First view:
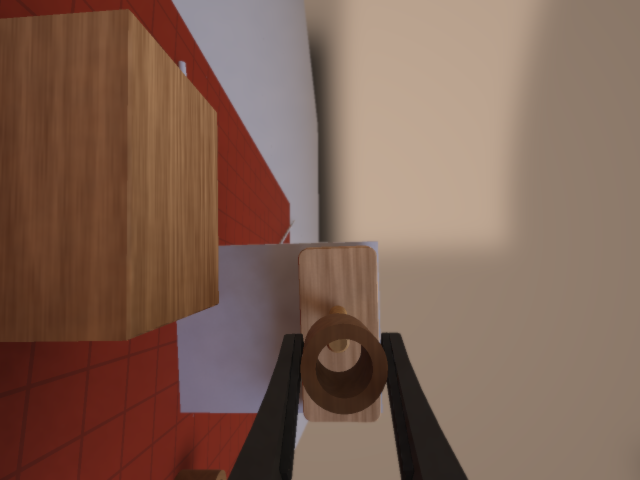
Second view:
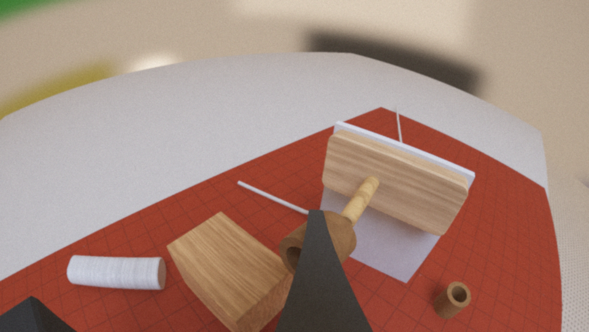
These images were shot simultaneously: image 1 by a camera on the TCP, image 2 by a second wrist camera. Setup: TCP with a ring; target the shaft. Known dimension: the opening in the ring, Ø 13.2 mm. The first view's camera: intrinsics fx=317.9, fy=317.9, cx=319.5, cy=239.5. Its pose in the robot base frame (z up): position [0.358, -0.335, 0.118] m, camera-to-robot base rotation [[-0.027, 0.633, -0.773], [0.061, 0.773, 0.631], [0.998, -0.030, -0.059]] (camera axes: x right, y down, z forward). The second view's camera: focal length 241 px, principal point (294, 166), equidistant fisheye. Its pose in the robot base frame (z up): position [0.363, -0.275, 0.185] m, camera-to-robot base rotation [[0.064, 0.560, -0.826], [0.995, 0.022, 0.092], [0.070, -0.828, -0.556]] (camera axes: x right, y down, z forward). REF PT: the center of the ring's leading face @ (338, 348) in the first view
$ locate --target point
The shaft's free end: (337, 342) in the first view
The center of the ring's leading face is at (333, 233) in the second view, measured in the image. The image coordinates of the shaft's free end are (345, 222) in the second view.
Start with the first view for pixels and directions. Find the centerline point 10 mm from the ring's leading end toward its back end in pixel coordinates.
(341, 357)
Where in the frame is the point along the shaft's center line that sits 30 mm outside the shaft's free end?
(337, 389)
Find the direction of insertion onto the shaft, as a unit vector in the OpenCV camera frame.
[0.06, -0.03, 1.00]
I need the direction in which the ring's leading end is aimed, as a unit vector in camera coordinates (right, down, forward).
[-0.01, 0.10, 0.99]
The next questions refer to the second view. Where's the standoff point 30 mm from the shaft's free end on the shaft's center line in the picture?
(306, 276)
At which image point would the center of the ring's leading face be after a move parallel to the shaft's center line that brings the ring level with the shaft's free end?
(343, 220)
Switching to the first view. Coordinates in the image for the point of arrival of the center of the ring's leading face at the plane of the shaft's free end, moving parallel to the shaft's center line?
(338, 338)
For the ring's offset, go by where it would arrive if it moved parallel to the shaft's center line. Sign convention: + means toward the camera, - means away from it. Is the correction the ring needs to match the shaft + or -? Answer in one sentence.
The correction is -.
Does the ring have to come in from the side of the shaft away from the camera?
No
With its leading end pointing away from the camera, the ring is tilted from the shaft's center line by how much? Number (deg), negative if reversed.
+7
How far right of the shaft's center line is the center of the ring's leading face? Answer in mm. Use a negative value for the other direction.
+0.3
